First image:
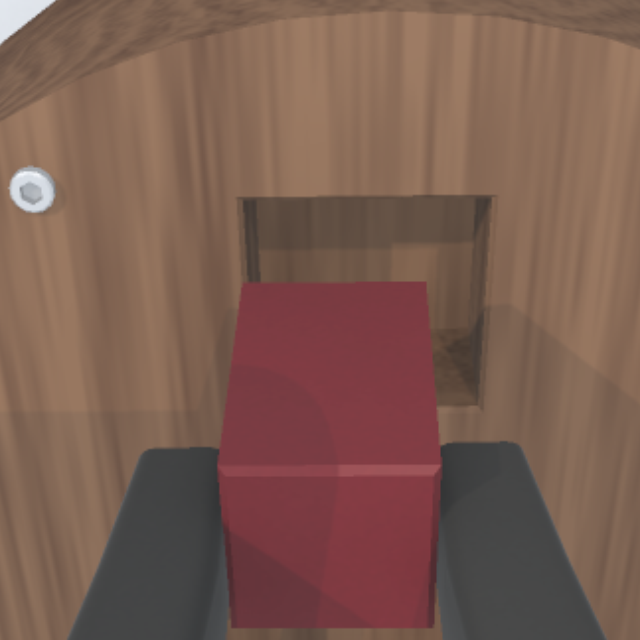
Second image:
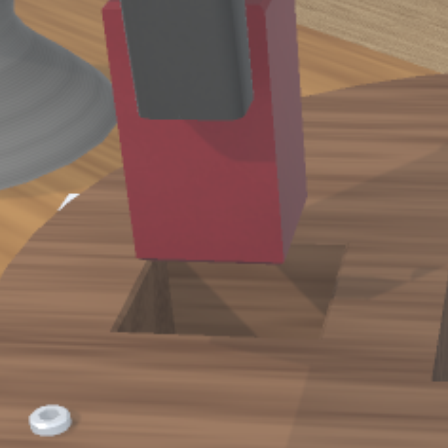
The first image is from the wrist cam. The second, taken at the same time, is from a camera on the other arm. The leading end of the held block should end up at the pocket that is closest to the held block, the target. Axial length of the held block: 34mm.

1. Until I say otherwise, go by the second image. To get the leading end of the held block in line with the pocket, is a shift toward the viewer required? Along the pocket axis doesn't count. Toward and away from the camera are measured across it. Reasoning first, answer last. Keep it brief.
The second image: tip at (225, 230), pocket at (236, 283)
The first image: tip at (335, 357), pocket at (366, 311)
Let g be the gap along the axis, d the offset away from the second image's camera, and s the offset to the right in the second image
s ≈ -0.8 mm
In the second image it looks 7.1 mm out along the axis: 0.88 g + 0.48 d = 7.1
In the first image it looks -3.5 mm across the axis (right is positive): 0.97 d + 0.22 s = -3.5
Solving: g = 9.9 mm, d = -3.4 mm
Answer: No
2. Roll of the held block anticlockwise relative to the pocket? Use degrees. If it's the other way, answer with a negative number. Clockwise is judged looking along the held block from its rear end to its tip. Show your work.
Across its tip, its midline runs from (159, 228) to (291, 232)
Matched to the pocket, that would run from (159, 228) to (291, 232)
So it's rolled about 0°
Answer: 0
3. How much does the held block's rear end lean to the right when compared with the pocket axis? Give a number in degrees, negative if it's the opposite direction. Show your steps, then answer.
Tip at (225, 230)
10 mm back along its center line: (218, 160)
If it were straight, that would be at (218, 160)
The difference has a component of 0.1 px to the left
At about 7.81 px/mm, that's 0.1 / 7.81 = 0.0 mm
Its rear end leans asin(0.0 / 10) = 0° that way
Answer: 0
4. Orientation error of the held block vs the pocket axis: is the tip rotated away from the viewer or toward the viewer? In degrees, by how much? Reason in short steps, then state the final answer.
Tip at (225, 230)
10 mm back along its center line: (218, 160)
If it were straight, that would be at (218, 160)
The difference has a component of 0.0 px toward the viewer
At about 3.22 px/mm, that's 0.0 / 3.22 = 0.0 mm
Its rear end leans asin(0.0 / 10) = 0° that way
Answer: 0°
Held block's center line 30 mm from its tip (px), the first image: (331, 530)
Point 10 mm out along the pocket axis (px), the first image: (367, 357)
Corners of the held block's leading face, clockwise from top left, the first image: (249, 285), (419, 284), (414, 424), (257, 425)
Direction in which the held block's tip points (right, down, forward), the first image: [0.02, -0.64, 0.77]
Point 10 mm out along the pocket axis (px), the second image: (229, 218)
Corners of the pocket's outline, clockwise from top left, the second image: (163, 235), (345, 241), (318, 337), (115, 329)
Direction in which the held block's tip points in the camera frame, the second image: [0.01, 0.82, 0.58]
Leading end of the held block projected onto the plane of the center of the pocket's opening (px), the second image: (231, 296)
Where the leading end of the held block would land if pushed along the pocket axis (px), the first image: (336, 312)
